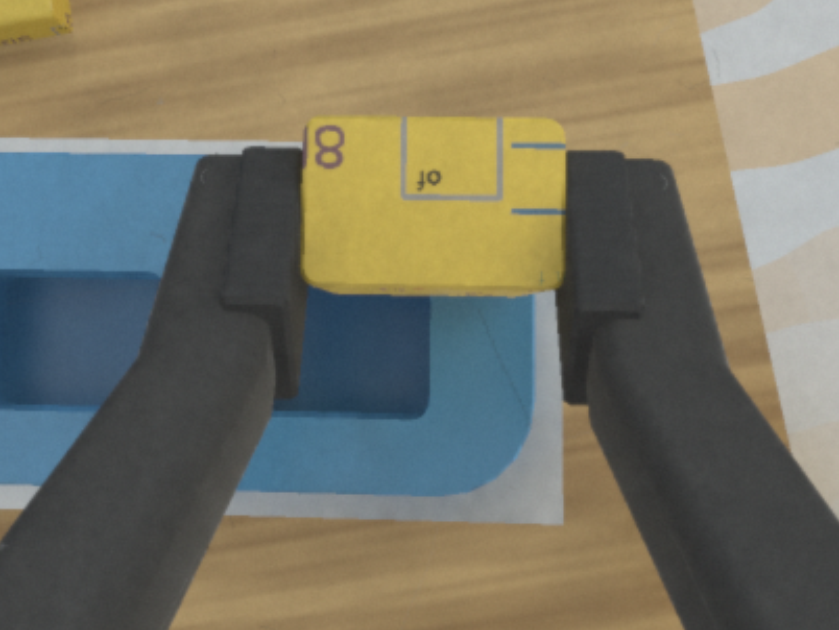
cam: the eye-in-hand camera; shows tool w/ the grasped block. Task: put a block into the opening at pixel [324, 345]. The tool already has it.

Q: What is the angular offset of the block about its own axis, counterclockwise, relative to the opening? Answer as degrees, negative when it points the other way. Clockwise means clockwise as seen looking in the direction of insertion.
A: 0.1

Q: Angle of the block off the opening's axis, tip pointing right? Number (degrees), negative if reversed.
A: -1.1

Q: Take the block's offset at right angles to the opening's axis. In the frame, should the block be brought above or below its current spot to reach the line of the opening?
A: Below

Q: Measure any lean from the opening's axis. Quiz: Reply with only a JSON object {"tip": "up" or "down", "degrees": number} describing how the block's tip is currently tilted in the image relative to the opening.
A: {"tip": "up", "degrees": 1.7}

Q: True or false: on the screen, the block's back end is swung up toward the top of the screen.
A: False

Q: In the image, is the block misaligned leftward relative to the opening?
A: No

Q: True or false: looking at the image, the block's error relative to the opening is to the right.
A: True
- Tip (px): (426, 227)
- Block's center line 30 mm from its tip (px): (431, 206)
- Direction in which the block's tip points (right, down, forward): [0.03, 0.15, 0.99]

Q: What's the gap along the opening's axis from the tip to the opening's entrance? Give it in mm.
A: Unclear when looking along the axis: roughly 0 to 6 mm. A side view would help.
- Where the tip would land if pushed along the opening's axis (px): (426, 230)
